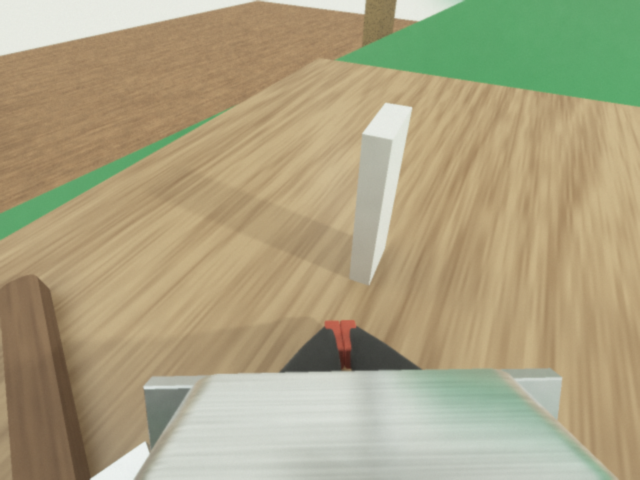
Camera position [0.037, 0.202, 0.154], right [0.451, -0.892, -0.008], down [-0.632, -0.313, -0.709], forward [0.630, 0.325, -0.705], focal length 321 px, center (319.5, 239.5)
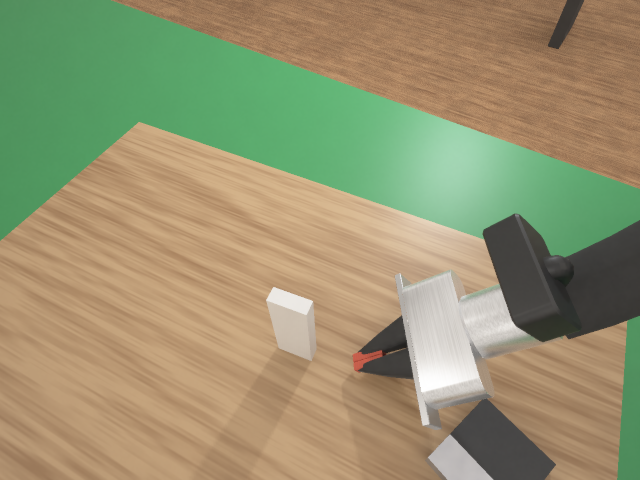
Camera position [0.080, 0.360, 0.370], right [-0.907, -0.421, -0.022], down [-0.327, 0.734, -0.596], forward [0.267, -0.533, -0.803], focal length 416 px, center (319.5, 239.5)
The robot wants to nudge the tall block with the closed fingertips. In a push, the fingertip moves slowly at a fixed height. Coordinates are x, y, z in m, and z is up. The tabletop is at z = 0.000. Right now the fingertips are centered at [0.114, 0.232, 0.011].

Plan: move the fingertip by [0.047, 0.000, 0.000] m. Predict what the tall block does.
It slides, and turns counterclockwise by about 15° (seen from above).

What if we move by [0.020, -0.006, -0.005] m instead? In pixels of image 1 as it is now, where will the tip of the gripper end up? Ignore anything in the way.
[364, 307]
